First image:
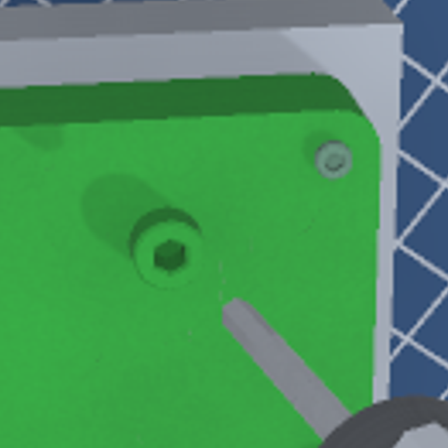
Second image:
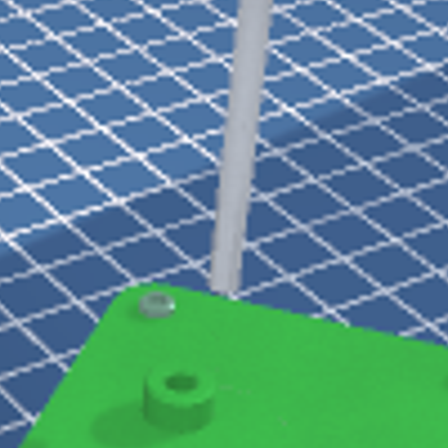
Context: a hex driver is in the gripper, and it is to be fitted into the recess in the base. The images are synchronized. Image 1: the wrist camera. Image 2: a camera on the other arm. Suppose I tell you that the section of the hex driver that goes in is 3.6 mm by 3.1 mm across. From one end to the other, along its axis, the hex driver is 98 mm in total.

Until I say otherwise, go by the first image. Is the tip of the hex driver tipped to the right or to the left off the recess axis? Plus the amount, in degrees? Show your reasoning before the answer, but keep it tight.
Tip at (235, 312)
20 mm back along its center line: (307, 393)
If it were straight, that would be at (267, 400)
The difference has a component of 40.3 px to the right
At about 10.52 px/mm, that's 40.3 / 10.52 = 3.8 mm
Its back end leans asin(3.8 / 20) = 11° that way, so its tip points to the left
=> 11 degrees left

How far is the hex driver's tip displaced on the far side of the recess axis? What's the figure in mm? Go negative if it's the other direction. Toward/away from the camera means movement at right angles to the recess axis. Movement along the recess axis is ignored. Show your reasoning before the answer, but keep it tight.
The first image: tip at (235, 312), recess at (170, 257)
The second image: tip at (222, 289), recess at (180, 380)
Let g be the gap along the axis, d the offset away from the first image's camera, and s the offset to the right in the first image
s ≈ 4.7 mm
In the first image it looks 7.5 mm out along the axis: 0.41 g + 0.91 d - 0.03 s = 7.5
In the second image it looks 10.5 mm out along the axis: 0.81 g + 0.58 s = 10.5
Solving: g = 9.6 mm, d = 4.1 mm
=> +4.1

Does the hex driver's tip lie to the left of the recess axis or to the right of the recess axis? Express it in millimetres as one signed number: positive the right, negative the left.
+4.7
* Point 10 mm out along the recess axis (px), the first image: (181, 294)
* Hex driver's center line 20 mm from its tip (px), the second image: (242, 121)
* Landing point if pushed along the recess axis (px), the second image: (217, 358)
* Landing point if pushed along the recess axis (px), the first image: (222, 276)

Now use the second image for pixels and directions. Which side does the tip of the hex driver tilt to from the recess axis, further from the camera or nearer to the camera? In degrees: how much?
11 degrees nearer

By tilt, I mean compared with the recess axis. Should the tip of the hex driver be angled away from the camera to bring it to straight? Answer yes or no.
yes
